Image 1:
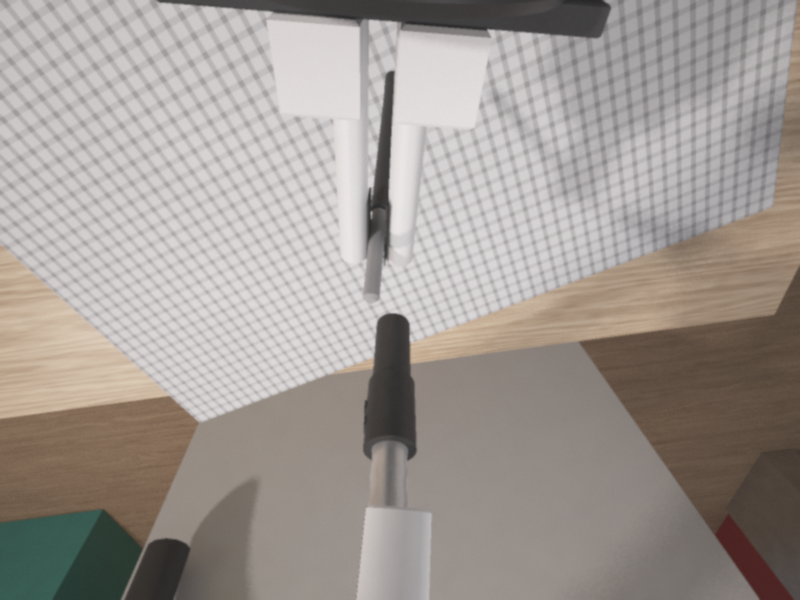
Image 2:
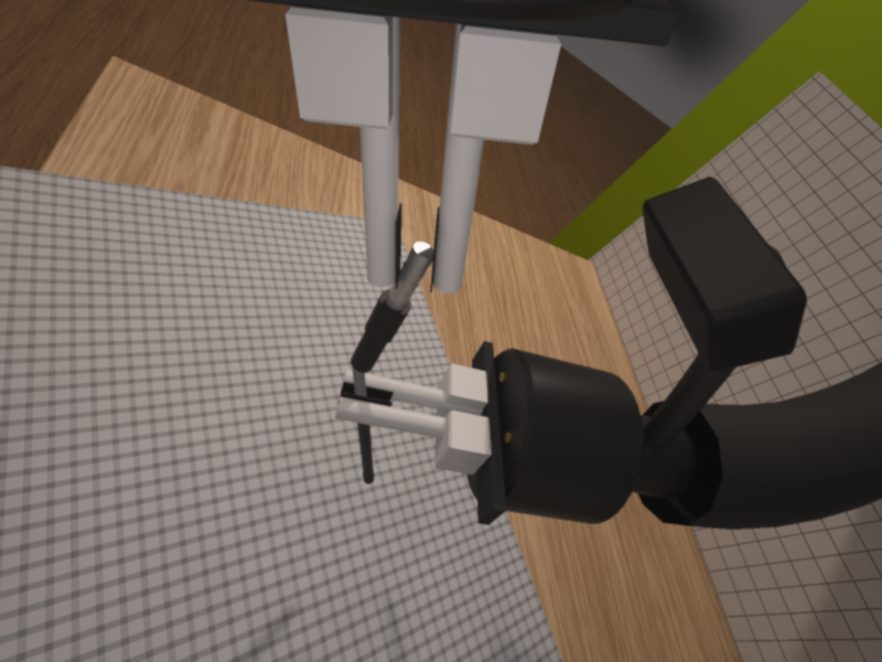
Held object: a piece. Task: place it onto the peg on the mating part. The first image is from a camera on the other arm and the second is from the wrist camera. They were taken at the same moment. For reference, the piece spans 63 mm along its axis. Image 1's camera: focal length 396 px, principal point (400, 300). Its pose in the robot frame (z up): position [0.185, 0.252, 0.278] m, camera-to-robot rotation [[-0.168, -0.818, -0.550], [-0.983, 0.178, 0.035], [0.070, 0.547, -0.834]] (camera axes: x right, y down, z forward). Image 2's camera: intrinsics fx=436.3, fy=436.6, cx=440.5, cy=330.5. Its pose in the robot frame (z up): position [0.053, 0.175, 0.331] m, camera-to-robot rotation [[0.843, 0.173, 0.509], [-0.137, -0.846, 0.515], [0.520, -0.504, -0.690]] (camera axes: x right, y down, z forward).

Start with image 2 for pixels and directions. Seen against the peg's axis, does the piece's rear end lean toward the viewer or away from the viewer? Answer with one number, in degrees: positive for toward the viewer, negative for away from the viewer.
6
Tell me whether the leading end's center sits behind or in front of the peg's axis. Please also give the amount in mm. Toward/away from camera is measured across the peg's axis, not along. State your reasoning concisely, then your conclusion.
Image 2: leading end at (361, 363), peg at (357, 362)
Image 1: leading end at (393, 324), peg at (370, 300)
Let g be the gap along the axis, d the offset away from image 2's camera, and s the offset to the right in image 2
s ≈ 1.7 mm
In image 2 it looks -0.3 mm out along the axis: 0.62 g + 0.78 d - 0.01 s = -0.3
In image 1 it looks 7.0 mm across the axis (right is positive): -0.96 d - 0.27 s = 7.0
Solving: g = 9.3 mm, d = -7.8 mm
Answer: in front, 7.8 mm
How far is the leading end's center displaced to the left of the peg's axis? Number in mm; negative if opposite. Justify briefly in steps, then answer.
Leading end at (361, 363), peg at (357, 362)
Gap along the axis ≈ 9.2 mm
Pushed straight on, it lands at (363, 376)
Its miss has a component of 4.0 px to the right
Scale that way ≈ 2.4 px/mm
Offset = 4.0 / 2.4 = 1.7 mm
Answer: -1.7
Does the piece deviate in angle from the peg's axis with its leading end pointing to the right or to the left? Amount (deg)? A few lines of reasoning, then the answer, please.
Leading end at (361, 363)
50 mm back along its center line: (408, 279)
If it were straight, that would be at (353, 265)
The difference has a component of 53.0 px to the right
At about 3.12 px/mm, that's 53.0 / 3.12 = 17.0 mm
Its rear end leans asin(17.0 / 50) = 20° that way, so its leading end points to the left
Answer: left, 20°
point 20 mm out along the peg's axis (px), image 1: (364, 362)
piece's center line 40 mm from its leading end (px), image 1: (389, 456)
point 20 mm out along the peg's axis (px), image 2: (354, 331)
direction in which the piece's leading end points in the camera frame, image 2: [-0.43, 0.59, 0.68]
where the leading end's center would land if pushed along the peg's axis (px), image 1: (394, 297)
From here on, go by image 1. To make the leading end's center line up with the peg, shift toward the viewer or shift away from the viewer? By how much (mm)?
away, 3.5 mm
